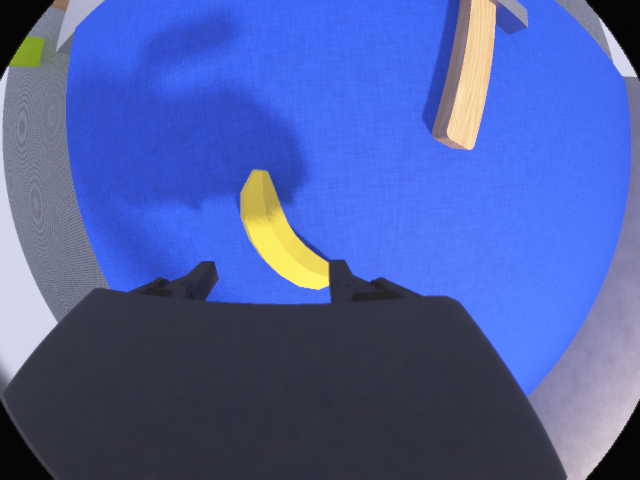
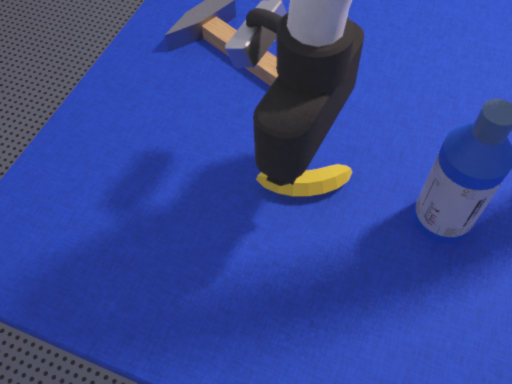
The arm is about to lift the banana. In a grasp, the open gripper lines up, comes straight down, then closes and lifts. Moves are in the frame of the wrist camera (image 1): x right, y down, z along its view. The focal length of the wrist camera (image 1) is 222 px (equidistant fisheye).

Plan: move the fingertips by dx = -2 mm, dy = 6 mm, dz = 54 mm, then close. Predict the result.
A finger hits the banana on the way in.

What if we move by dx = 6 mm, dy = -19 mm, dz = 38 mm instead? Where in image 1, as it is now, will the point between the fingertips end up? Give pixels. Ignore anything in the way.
[290, 235]

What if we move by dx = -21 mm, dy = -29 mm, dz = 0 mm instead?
[231, 215]

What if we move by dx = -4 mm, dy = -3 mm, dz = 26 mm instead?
[273, 260]

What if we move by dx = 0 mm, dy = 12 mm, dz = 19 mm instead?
[277, 286]
